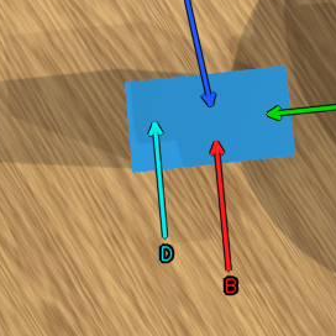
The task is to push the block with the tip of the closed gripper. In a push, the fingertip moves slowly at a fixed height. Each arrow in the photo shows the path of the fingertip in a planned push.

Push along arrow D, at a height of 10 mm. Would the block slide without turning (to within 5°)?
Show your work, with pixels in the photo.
The push goes from (164, 236) to (154, 123).
In the photo, it goes mostly up.
The center of mass is at (214, 121).
The push's line passes left of the center of mass.
Pushing up, left of the center of mass, turns it clockwise.
Answer: No
